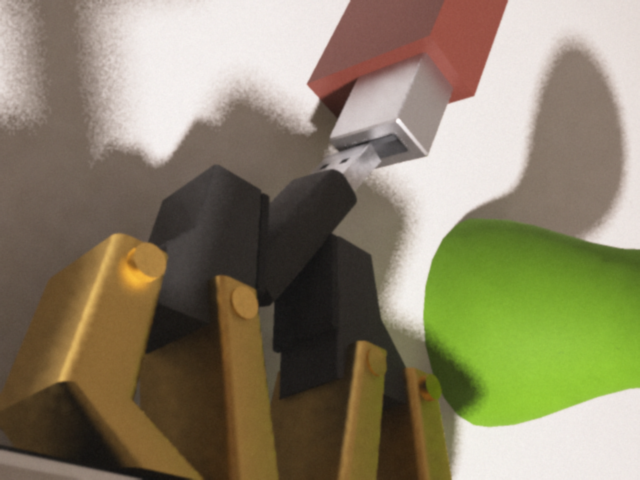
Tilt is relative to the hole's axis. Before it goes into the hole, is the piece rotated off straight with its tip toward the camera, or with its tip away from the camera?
It's rotated with its tip away from the camera.
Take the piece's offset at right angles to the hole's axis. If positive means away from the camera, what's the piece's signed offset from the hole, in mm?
+4.6 mm
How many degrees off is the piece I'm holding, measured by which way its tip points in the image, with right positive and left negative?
12°
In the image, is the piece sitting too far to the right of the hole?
No
